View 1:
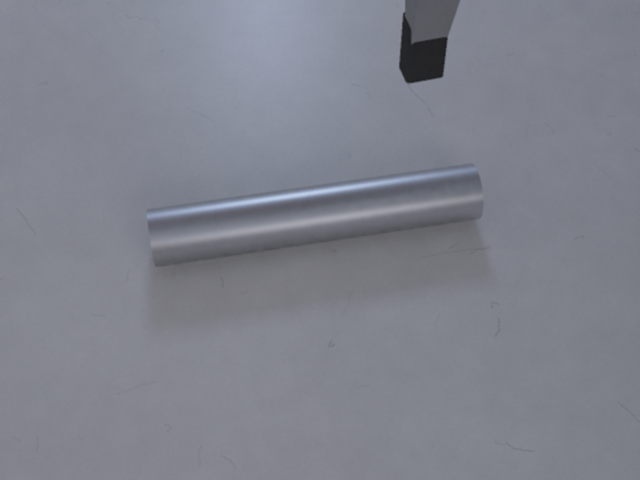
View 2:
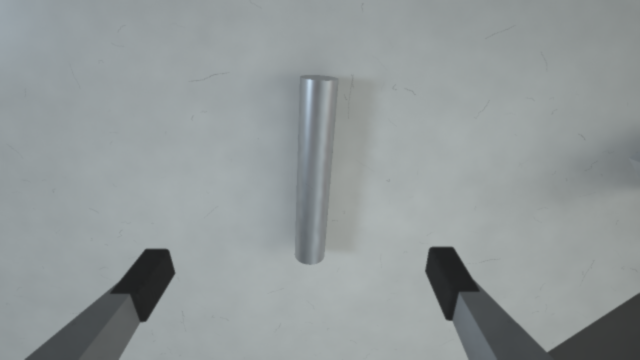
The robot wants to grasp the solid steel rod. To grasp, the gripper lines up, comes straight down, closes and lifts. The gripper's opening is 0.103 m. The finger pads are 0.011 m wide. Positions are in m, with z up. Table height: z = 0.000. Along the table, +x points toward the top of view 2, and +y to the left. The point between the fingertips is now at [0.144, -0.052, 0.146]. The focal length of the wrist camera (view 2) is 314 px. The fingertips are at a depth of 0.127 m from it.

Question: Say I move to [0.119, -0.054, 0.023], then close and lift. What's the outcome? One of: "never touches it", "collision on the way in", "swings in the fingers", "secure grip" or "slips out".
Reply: slips out

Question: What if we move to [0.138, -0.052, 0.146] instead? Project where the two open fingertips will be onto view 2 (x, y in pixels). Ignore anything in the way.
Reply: [176, 273] and [424, 271]

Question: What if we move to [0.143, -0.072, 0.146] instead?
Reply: [220, 263] and [473, 262]
